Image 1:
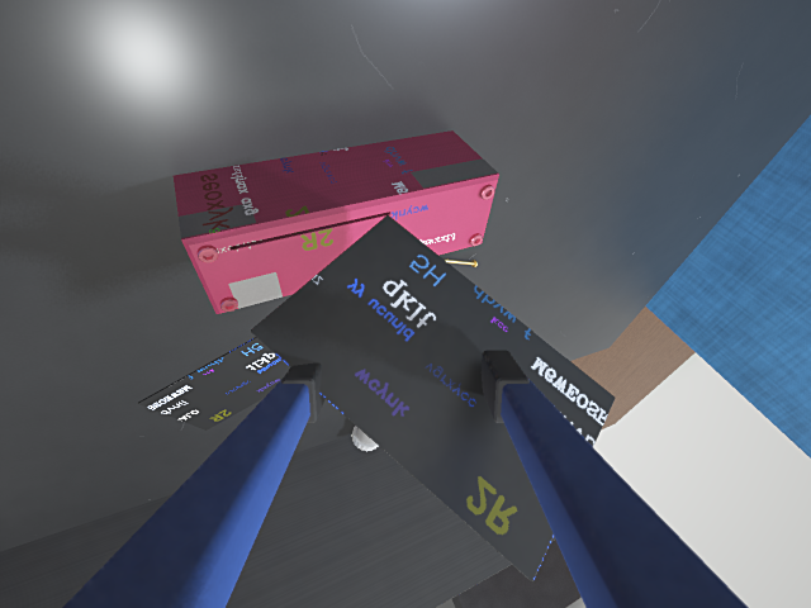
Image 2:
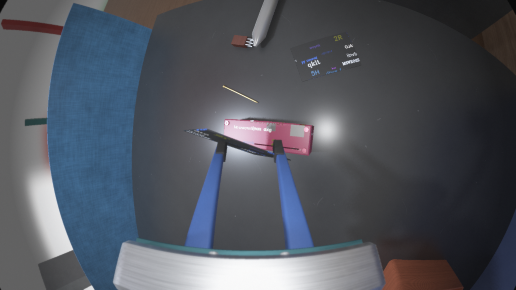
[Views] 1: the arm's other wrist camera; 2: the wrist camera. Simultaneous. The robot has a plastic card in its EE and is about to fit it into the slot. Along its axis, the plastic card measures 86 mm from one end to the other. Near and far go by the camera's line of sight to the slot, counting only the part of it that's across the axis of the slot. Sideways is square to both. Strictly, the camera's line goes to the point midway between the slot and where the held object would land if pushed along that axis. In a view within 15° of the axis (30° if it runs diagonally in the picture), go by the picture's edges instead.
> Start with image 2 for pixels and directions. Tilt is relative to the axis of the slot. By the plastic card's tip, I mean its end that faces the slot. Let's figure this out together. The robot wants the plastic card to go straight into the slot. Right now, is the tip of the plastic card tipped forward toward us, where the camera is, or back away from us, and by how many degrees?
Forward toward us, 20 degrees.
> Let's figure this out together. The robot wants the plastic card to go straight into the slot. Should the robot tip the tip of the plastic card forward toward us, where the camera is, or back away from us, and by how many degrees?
Back away from us, 20 degrees.
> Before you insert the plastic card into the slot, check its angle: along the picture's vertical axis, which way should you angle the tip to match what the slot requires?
Up
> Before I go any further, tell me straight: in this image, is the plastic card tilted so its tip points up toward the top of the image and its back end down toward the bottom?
No
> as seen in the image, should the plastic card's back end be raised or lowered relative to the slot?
it should be lowered.
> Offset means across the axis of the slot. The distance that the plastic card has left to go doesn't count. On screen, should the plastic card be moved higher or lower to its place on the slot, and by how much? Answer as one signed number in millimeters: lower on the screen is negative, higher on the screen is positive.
+8.8 mm
